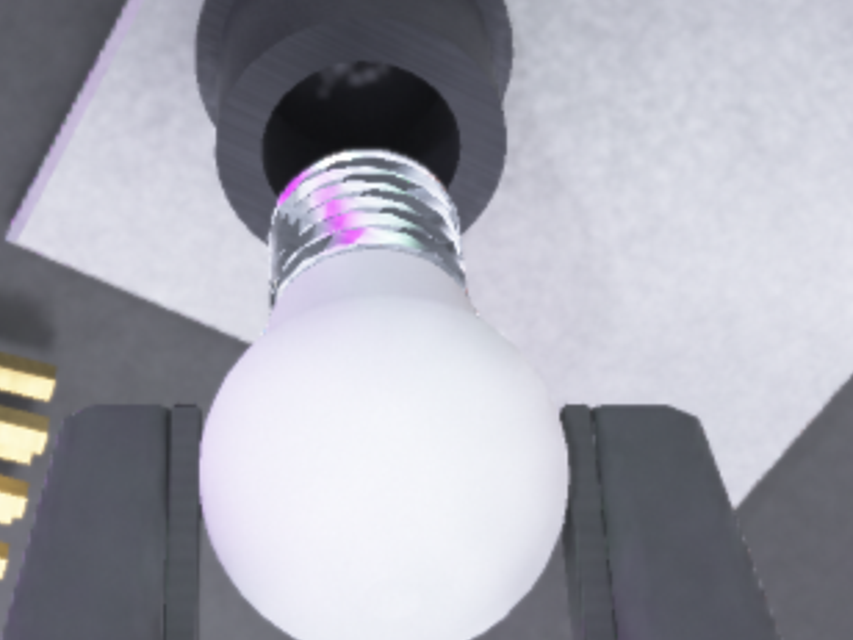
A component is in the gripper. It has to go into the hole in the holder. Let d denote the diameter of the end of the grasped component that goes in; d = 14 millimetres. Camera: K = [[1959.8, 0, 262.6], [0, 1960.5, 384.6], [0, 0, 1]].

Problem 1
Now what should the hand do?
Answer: It's lined up and straight, so guide it straight in.

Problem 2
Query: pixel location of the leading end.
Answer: (363, 227)

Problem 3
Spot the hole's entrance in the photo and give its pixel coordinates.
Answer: (360, 151)

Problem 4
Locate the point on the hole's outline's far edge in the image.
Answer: (367, 234)

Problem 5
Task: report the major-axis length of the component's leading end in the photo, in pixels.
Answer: 184

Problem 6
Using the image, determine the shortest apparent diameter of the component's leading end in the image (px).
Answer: 156

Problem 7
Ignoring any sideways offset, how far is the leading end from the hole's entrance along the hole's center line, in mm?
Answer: 11.5 mm

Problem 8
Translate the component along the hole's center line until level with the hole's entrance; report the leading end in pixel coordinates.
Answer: (357, 148)

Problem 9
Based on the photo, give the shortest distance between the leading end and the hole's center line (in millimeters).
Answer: 0.4
